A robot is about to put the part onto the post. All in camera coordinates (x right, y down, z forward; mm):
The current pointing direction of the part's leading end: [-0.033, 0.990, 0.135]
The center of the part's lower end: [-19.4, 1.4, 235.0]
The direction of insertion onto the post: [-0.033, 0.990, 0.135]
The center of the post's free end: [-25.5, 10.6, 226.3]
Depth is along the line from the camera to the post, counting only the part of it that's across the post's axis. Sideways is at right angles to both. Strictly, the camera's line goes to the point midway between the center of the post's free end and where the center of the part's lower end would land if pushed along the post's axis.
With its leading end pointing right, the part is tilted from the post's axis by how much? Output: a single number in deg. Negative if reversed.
0.0
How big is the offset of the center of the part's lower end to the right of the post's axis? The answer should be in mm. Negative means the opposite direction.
6.8
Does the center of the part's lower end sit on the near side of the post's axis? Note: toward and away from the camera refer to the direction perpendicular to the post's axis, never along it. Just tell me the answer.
no
